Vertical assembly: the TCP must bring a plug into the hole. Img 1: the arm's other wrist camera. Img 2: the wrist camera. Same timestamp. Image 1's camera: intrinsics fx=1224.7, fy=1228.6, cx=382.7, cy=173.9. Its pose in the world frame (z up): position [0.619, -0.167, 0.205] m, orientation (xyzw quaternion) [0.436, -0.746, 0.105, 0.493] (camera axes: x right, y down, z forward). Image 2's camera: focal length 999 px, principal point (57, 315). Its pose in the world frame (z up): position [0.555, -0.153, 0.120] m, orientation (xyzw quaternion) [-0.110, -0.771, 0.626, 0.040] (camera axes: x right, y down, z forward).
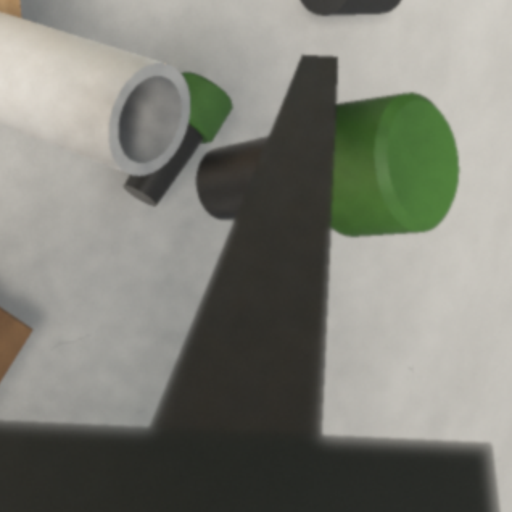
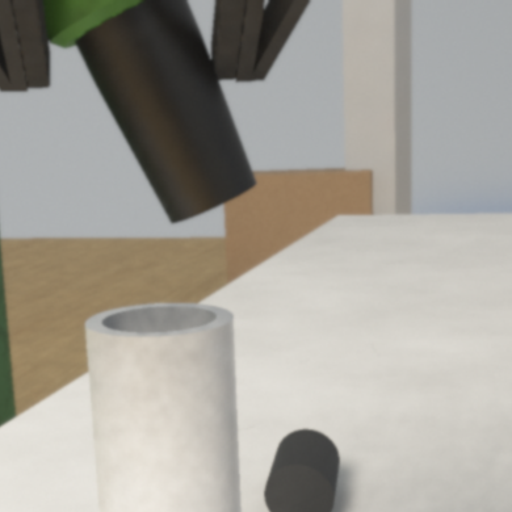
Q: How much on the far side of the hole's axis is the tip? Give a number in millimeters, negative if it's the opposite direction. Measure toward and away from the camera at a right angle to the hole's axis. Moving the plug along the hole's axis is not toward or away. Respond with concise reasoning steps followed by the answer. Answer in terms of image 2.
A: Image 2: tip at (213, 202), hole at (158, 318)
Image 1: tip at (222, 183), hole at (150, 119)
Let g be the gap along the axis, d the offset away from image 2's camera, and s the offset to the right in image 2
s ≈ 6.2 mm
In image 2 it looks 11.5 mm out along the axis: 0.97 g + 0.22 d - 0.01 s = 11.5
In image 1 it looks 4.9 mm across the axis (down is positive): -0.49 d + 0.87 s = 4.9
Solving: g = 11.7 mm, d = 1.0 mm
Answer: +1.0

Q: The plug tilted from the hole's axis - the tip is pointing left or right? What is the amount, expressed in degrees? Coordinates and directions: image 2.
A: right, 22°

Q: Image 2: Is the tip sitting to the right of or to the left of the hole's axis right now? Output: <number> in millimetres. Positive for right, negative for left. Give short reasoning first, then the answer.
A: Tip at (213, 202), hole at (158, 318)
Gap along the axis ≈ 11.6 mm
Pushed straight in, it lands at (218, 313)
Its miss has a component of 59.8 px right
Scale that way ≈ 9.64 px/mm
Offset = 59.8 / 9.64 = 6.2 mm
Answer: +6.2

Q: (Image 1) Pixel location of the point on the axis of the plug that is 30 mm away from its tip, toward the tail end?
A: (406, 163)

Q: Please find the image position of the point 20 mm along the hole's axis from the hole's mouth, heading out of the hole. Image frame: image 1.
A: (267, 160)

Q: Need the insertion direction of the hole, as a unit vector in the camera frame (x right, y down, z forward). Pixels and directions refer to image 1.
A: [-0.83, -0.27, 0.49]

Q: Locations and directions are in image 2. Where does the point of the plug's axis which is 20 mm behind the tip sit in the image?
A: (130, 20)

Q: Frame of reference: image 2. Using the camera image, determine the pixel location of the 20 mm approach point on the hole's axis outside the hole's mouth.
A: (147, 124)

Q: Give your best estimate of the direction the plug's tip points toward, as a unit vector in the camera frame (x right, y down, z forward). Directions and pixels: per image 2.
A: [0.44, 0.89, 0.14]

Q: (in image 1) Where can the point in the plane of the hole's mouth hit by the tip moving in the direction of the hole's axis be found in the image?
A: (157, 160)
